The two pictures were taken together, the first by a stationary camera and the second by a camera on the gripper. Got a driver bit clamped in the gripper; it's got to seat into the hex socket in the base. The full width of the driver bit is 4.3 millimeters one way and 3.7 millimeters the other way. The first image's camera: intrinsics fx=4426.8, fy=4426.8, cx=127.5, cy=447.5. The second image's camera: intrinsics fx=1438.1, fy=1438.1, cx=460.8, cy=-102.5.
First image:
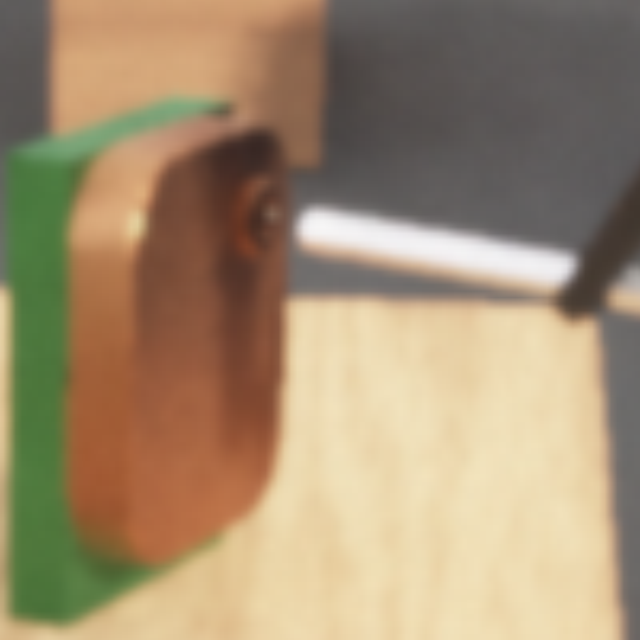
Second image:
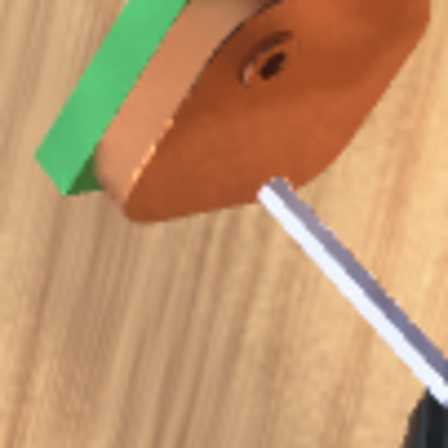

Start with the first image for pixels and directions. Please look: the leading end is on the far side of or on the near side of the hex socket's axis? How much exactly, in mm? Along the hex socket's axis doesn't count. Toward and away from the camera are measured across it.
11.2 mm to the near side
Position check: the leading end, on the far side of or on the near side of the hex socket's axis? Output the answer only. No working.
near side
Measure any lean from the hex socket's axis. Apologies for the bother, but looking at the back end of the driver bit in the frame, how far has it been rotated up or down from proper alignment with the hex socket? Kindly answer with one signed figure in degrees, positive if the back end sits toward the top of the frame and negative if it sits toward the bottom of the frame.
-3°
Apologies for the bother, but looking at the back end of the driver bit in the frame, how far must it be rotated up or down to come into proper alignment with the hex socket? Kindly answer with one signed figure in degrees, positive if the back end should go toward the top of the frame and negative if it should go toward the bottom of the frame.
+3°
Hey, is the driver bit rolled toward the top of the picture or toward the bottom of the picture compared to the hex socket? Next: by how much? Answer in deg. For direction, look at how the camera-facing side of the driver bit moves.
Can't tell exactly from this view: somewhere between 17 deg up and 23 deg down. A closer look or another angle would help.
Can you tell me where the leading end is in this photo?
(308, 229)
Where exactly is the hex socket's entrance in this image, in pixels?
(264, 218)
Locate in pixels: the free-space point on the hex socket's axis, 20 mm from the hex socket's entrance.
(427, 237)
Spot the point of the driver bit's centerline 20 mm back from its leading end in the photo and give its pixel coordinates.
(475, 260)
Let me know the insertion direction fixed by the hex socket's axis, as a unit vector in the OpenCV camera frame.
[-0.89, -0.13, 0.44]
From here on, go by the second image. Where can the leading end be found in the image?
(270, 186)
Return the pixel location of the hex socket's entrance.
(273, 65)
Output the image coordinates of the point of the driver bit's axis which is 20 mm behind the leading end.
(373, 301)
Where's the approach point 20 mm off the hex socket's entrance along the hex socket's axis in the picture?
(371, 172)
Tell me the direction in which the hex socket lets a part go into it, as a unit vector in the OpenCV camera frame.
[-0.66, -0.61, 0.44]
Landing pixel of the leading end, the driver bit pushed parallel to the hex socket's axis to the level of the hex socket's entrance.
(221, 130)
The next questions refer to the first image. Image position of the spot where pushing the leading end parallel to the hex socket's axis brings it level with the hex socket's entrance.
(222, 219)
